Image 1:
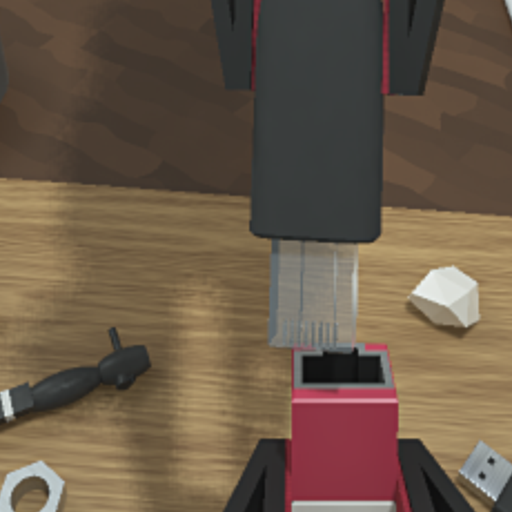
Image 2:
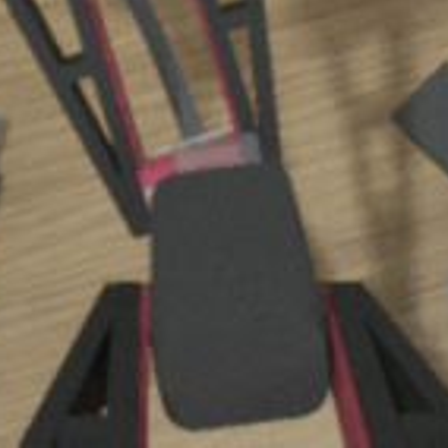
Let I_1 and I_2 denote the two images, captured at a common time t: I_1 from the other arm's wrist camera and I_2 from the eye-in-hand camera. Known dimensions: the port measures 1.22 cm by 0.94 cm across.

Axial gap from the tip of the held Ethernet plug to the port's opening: 8.0 mm
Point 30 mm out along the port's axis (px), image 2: (197, 250)
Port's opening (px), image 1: (342, 369)
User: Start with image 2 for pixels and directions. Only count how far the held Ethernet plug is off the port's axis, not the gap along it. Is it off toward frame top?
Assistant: Yes
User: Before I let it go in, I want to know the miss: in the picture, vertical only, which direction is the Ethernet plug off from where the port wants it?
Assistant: Up
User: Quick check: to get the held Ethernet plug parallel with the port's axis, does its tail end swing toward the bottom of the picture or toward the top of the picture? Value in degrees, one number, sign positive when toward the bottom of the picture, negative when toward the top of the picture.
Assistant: -15
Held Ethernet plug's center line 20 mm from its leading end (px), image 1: (316, 199)
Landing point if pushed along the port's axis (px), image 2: (218, 153)
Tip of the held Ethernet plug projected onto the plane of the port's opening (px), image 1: (312, 396)
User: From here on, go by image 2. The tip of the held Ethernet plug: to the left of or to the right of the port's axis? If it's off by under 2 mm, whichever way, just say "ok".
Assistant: Right
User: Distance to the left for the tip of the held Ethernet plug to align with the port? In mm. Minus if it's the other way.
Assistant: 2.4
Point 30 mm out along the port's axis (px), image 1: (344, 178)
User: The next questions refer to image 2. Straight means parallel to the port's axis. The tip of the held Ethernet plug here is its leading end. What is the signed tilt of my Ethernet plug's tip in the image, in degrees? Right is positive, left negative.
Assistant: -3°
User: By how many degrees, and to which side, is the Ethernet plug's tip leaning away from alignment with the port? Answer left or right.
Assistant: 3 degrees, left
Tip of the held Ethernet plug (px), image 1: (312, 344)
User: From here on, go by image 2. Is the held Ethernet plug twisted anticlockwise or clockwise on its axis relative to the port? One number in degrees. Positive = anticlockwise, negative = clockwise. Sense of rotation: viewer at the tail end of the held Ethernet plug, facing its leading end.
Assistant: -10
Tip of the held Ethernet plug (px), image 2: (217, 160)
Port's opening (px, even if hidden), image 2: (201, 207)
